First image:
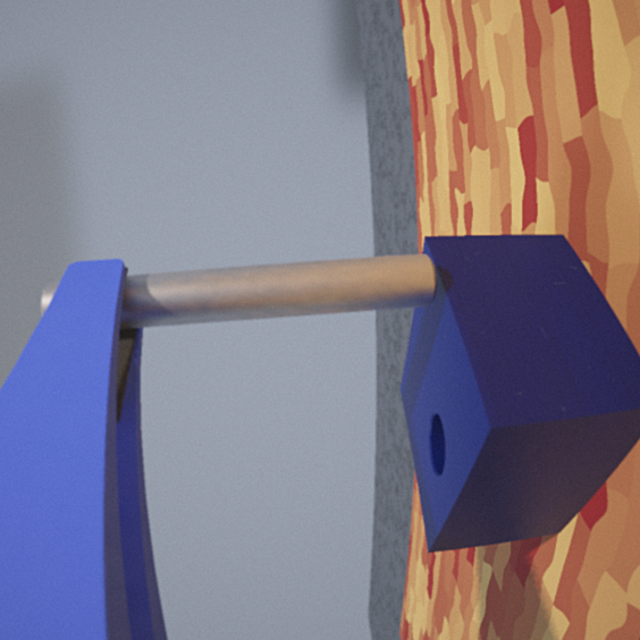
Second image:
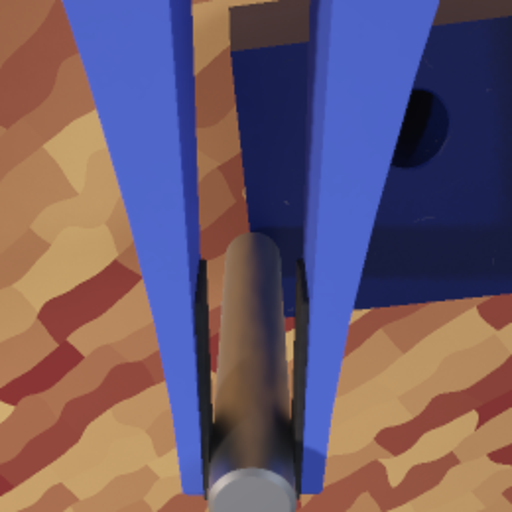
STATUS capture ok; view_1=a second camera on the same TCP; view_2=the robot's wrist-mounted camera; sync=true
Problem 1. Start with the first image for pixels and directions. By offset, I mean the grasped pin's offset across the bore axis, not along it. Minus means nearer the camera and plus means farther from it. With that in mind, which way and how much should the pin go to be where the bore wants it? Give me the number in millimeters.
+11 mm
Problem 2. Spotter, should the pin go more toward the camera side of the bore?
No
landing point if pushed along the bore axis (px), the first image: [440, 279]
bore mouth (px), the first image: [436, 444]
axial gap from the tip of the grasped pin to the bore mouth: 3 mm
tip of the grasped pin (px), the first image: [429, 280]
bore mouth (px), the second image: [410, 130]
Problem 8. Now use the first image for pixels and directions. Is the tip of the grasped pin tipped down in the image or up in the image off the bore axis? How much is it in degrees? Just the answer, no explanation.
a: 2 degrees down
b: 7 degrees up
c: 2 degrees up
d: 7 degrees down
c
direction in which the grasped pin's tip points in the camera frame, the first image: [1.00, -0.07, 0.00]
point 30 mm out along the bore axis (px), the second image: [444, 193]
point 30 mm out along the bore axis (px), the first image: [303, 453]
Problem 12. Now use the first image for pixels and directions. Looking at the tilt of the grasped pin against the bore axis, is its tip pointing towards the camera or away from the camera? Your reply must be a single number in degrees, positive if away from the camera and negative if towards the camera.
+3
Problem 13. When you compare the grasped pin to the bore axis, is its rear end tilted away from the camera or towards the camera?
towards
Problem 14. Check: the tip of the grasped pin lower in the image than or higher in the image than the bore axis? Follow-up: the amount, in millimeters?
35 mm higher
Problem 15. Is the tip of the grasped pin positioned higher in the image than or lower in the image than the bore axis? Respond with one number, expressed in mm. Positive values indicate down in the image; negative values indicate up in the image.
-35
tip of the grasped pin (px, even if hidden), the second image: [252, 257]
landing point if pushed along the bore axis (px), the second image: [252, 251]
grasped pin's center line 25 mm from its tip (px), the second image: [252, 312]
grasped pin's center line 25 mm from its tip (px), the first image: [309, 288]
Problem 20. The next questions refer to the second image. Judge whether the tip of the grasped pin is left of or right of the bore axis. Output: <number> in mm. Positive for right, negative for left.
-34
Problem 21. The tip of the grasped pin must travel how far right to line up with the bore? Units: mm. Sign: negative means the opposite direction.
+34
